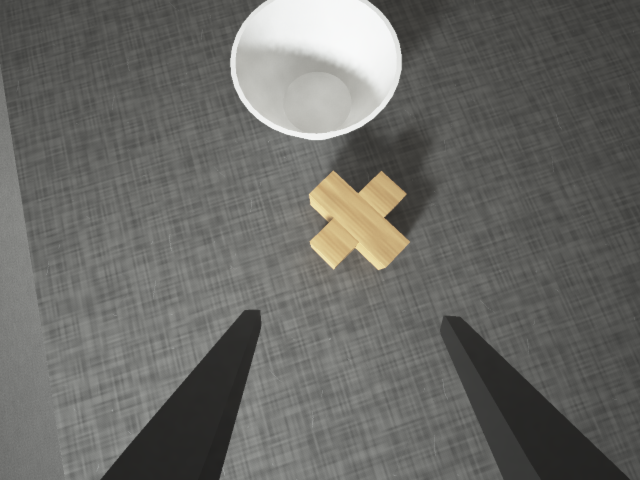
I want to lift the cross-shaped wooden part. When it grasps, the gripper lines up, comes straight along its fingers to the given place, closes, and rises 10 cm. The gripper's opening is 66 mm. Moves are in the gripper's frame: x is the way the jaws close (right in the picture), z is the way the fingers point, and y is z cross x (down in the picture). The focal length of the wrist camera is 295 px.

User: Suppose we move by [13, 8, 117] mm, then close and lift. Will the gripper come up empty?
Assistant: Yes
